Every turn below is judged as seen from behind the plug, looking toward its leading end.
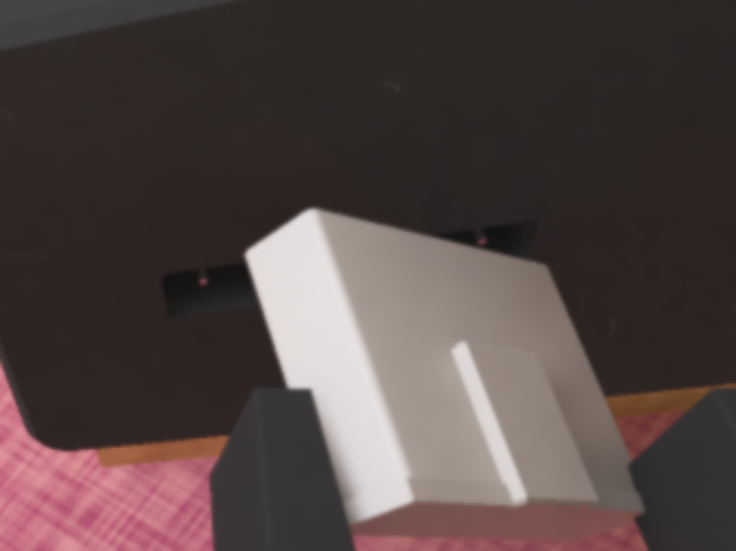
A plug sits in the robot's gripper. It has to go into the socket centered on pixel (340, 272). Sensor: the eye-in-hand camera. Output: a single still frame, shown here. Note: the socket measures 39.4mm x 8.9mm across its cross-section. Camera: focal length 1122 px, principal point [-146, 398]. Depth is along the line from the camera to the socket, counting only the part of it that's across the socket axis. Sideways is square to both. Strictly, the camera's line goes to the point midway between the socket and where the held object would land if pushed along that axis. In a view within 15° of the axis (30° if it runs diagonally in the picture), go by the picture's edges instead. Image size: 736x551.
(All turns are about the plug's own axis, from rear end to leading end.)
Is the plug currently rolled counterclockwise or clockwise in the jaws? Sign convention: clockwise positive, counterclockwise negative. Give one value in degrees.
+29
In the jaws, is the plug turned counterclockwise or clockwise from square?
clockwise
